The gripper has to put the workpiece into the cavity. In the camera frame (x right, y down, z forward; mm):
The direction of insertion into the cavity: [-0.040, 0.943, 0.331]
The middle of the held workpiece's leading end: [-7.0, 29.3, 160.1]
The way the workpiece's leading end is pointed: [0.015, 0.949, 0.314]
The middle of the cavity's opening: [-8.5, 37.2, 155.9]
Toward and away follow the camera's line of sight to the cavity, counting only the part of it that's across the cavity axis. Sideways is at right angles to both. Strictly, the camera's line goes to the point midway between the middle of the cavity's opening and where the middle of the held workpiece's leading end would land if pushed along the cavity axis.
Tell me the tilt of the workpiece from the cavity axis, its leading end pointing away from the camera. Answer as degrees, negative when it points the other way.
-1
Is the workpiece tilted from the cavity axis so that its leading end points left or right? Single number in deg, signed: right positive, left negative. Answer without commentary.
3
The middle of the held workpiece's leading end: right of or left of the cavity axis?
right
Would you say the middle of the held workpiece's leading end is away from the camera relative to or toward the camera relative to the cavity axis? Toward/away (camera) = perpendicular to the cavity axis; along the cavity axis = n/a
away
